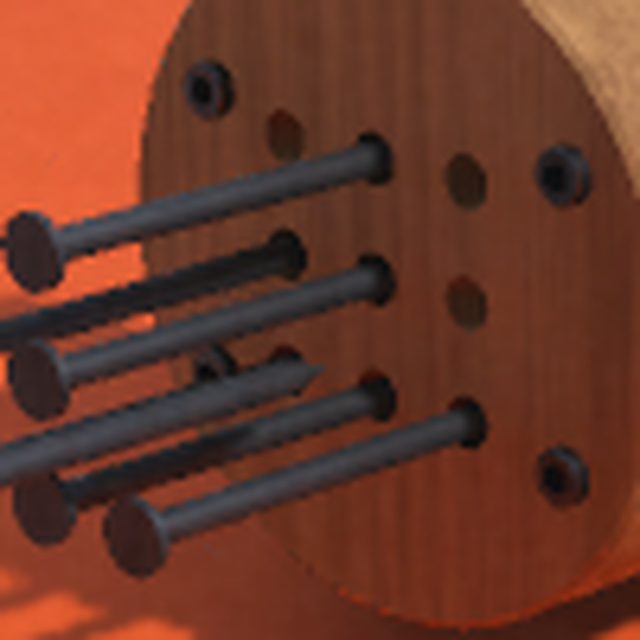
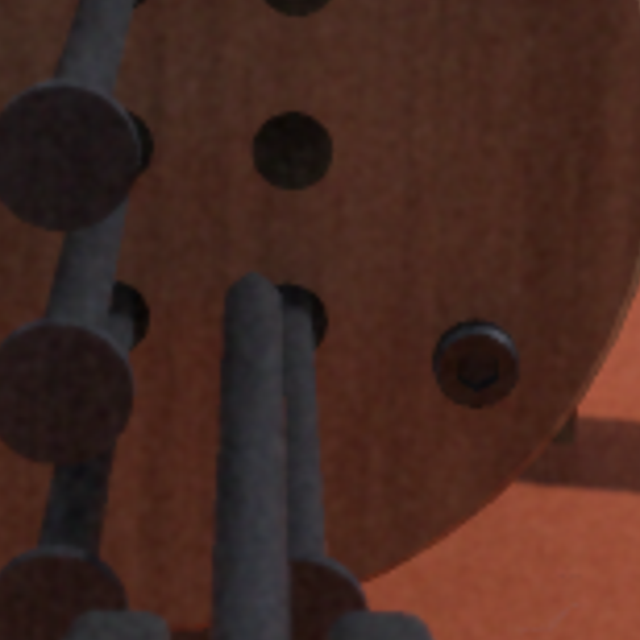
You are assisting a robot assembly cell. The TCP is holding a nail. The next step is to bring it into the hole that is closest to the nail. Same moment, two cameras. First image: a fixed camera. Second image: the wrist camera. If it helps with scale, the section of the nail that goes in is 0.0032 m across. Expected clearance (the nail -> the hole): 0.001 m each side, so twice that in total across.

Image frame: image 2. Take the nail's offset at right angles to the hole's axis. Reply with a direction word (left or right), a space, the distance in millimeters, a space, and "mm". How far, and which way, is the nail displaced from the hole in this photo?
left 2.5 mm

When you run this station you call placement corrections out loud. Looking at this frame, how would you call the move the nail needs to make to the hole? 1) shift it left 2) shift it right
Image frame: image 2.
2

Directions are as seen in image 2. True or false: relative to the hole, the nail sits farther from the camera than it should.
True

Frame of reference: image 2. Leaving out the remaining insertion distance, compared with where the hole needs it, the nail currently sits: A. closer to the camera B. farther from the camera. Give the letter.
B

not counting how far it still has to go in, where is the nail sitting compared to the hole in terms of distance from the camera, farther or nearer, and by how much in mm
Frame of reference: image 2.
farther, 2.6 mm
